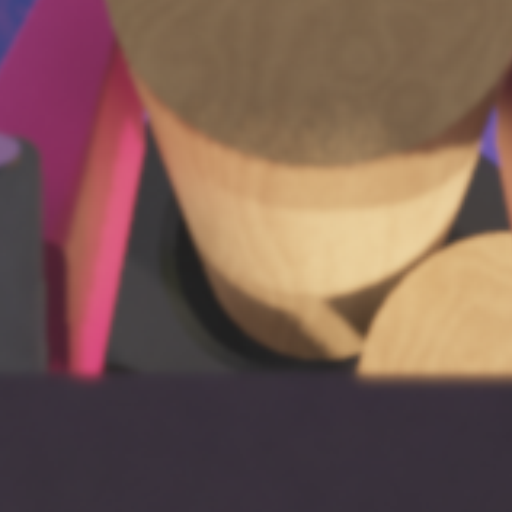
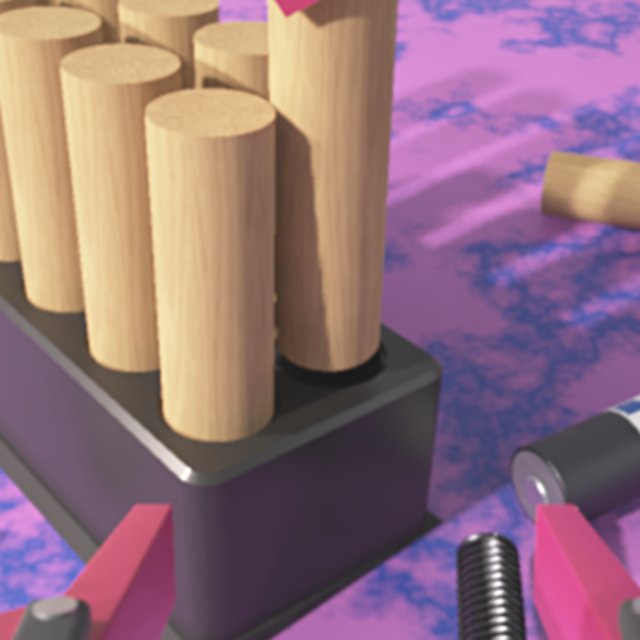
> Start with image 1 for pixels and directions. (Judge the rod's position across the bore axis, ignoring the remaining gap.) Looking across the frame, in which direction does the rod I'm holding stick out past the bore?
To the right.
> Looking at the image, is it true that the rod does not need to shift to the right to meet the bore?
Yes
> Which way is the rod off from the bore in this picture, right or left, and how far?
Right, 4.9 mm
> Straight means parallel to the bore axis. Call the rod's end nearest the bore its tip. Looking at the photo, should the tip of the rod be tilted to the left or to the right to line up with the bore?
To the right.
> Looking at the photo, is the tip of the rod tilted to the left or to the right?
To the left.
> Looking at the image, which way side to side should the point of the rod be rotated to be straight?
Right
